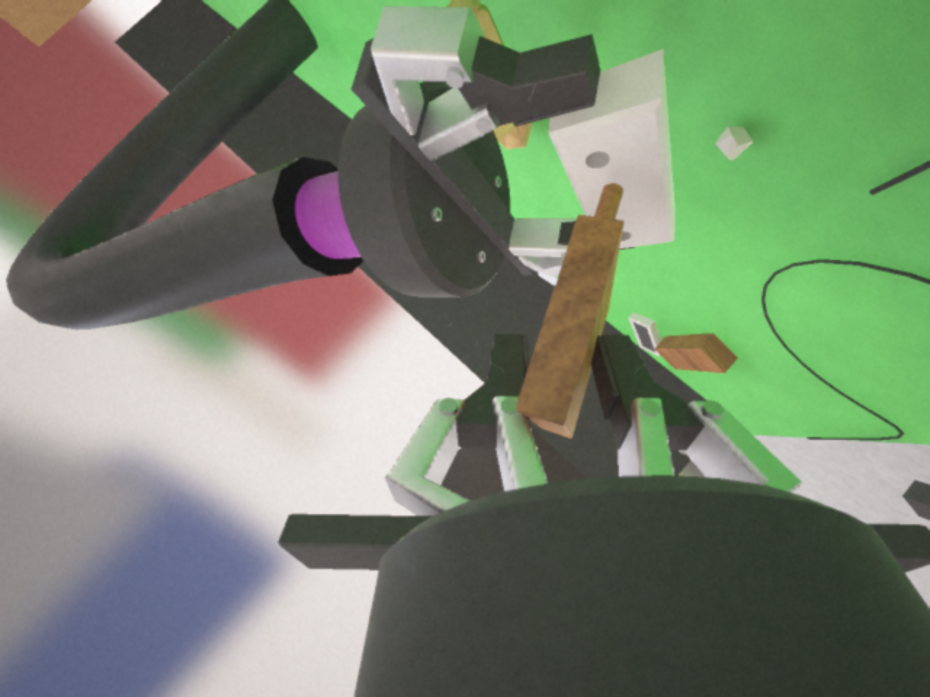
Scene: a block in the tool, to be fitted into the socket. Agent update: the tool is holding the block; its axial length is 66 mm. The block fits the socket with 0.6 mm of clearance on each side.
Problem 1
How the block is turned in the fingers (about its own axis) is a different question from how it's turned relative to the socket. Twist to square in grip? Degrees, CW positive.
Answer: +14.5°
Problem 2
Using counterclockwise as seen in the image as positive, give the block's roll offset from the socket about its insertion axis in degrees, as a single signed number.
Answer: -13.9
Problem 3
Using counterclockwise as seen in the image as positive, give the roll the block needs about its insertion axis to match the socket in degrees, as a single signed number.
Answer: 13.9
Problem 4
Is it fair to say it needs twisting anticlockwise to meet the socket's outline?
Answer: Yes
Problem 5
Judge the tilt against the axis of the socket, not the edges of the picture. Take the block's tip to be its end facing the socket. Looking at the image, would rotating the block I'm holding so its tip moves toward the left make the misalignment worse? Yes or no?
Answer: No
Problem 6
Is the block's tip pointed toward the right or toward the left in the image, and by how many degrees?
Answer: Toward the right, 11.5°
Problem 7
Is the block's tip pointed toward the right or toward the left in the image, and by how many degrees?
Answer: Toward the right, 11.5°
